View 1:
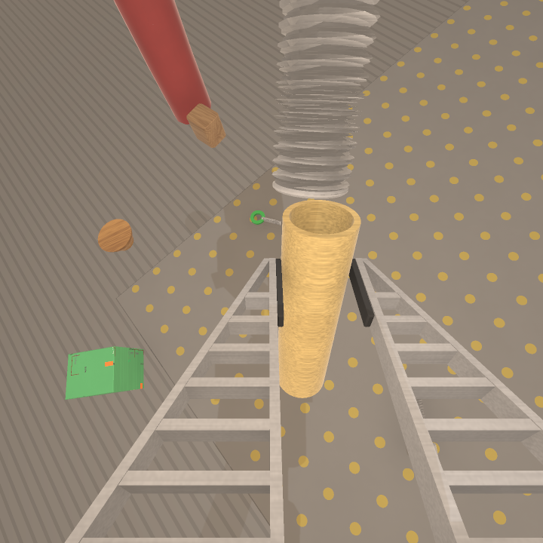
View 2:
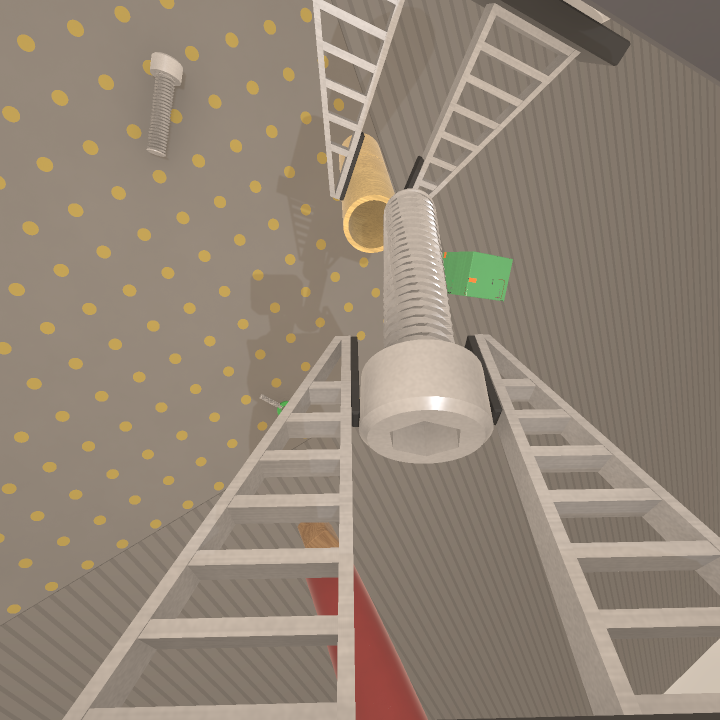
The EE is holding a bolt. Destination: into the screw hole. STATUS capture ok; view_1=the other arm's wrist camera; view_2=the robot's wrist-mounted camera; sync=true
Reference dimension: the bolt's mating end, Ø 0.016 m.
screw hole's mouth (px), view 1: [321, 216]
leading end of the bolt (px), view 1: [309, 189]
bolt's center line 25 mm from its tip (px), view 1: [326, 32]
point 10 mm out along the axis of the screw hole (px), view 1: [326, 180]
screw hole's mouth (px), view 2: [373, 225]
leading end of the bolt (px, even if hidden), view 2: [409, 212]
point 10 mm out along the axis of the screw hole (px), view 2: [375, 238]
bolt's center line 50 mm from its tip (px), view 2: [417, 333]
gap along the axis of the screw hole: 1.33 cm
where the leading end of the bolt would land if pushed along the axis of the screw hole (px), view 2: [403, 195]
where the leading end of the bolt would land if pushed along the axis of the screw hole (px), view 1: [304, 243]
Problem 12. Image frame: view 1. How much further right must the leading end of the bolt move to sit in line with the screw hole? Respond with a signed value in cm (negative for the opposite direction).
0.34
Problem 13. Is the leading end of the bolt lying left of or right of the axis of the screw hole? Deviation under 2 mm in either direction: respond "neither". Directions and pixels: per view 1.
left
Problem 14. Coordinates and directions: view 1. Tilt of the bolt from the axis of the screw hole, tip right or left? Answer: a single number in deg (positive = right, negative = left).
0
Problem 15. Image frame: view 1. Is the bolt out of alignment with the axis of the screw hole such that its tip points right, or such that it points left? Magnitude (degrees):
0 degrees
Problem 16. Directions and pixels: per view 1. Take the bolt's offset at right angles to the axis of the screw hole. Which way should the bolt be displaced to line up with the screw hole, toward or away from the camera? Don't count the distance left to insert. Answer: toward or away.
away
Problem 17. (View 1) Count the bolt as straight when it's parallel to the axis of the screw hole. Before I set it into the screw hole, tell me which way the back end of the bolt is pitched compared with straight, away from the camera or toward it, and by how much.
Away from the camera by 10°
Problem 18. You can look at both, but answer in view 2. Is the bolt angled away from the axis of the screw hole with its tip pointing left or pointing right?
right
